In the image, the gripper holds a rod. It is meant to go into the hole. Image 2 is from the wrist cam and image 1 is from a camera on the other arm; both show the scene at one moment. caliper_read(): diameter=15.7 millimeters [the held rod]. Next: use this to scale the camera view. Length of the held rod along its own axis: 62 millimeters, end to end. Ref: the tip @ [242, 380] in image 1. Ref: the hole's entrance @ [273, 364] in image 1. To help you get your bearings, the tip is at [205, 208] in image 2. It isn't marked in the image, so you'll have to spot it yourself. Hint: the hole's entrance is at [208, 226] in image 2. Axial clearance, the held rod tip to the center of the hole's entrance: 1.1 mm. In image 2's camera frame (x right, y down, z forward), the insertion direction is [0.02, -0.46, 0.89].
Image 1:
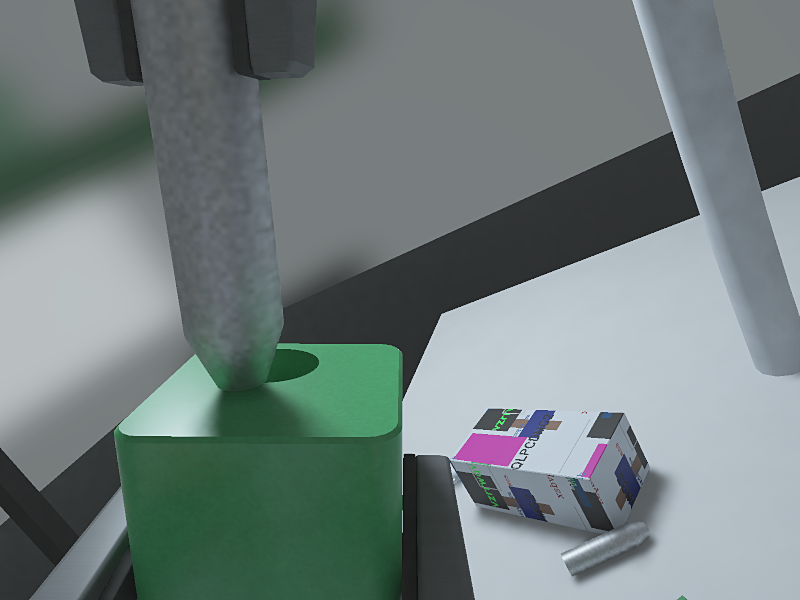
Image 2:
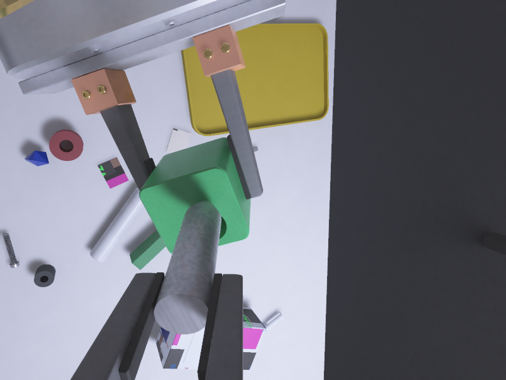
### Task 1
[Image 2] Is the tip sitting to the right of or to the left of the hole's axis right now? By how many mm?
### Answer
3.4 mm left

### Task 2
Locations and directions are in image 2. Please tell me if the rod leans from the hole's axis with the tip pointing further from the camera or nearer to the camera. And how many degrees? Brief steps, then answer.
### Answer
Tip at [205, 208]
50 mm back along its center line: [188, 286]
If it were straight, that would be at [182, 289]
The difference has a component of 4.8 px nearer to the camera
At about 2.33 px/mm, that's 4.8 / 2.33 = 2.1 mm
Its back end leans asin(2.1 / 50) = 2° that way, so its tip points further from the camera
Answer: 2° further

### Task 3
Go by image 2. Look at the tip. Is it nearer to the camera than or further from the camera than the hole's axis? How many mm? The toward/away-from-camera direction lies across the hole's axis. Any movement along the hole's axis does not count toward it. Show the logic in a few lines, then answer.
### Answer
Image 2: tip at [205, 208], hole at [208, 226]
Image 1: tip at [242, 380], hole at [273, 364]
Let g be the gap along the axis, d the offset away from image 2's camera, and s the offset to the right in image 2
s ≈ -3.4 mm
In image 2 it looks -7.6 mm out along the axis: 0.58 g + 0.82 d + 0.02 s = -7.6
In image 1 it looks -2.3 mm out along the axis: 0.93 g + 0.24 d + 0.27 s = -2.3
Solving: g = 1.1 mm, d = -10.0 mm
Answer: 10.0 mm nearer

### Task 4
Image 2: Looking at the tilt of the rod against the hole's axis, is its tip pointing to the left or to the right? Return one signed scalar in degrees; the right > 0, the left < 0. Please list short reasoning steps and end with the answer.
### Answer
Tip at [205, 208]
50 mm back along its center line: [188, 286]
If it were straight, that would be at [182, 289]
The difference has a component of 4.5 px to the right
At about 3.18 px/mm, that's 4.5 / 3.18 = 1.4 mm
Its back end leans asin(1.4 / 50) = 2° that way, so its tip points to the left
Answer: -2
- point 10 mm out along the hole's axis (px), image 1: [270, 313]
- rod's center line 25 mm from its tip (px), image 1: [222, 233]
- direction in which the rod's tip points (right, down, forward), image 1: [0.04, 0.96, 0.27]
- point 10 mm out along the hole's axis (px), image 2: [205, 239]
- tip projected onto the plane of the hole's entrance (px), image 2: [205, 207]
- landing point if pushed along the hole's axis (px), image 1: [242, 386]
